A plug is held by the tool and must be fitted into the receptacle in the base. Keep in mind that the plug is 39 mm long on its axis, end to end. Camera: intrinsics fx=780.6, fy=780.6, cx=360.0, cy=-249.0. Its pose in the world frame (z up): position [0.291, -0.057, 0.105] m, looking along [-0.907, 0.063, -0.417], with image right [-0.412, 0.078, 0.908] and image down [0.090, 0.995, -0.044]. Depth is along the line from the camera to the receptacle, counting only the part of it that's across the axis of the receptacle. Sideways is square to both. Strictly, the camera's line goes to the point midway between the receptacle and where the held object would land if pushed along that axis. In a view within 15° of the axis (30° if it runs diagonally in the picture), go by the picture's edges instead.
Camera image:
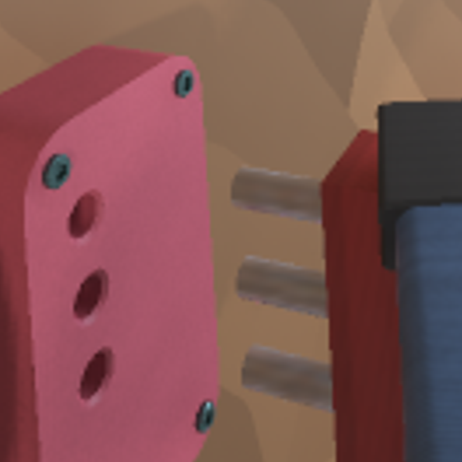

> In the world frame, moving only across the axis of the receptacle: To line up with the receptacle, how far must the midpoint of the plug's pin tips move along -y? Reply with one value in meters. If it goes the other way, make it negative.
-0.0098
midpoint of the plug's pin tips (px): (245, 276)
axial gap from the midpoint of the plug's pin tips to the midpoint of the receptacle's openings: 0.0275 m
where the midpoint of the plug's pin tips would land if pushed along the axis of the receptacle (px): (86, 232)
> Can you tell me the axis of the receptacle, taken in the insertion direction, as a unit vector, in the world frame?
[0.00, 0.00, -1.00]
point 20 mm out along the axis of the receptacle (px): (203, 333)
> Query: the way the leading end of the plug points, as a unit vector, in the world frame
[0.06, 0.00, -1.00]
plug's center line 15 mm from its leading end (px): (350, 300)
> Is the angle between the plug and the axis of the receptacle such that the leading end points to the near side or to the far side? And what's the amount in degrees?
near side, 2°
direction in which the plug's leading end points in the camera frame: [-0.93, 0.05, 0.36]
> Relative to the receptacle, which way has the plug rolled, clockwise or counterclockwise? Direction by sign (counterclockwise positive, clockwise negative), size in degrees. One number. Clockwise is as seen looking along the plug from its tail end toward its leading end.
0
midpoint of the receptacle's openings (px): (91, 297)
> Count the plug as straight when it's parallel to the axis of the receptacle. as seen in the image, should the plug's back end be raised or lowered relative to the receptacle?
it should be lowered.
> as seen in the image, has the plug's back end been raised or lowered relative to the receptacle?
it's been raised.
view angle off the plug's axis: 64°
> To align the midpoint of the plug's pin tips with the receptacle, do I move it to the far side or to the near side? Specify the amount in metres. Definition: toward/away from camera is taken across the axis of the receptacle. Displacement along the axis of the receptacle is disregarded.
far side, 0.0066 m
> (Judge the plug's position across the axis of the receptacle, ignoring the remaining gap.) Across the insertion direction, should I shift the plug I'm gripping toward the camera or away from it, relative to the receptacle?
I should shift it away from the camera.
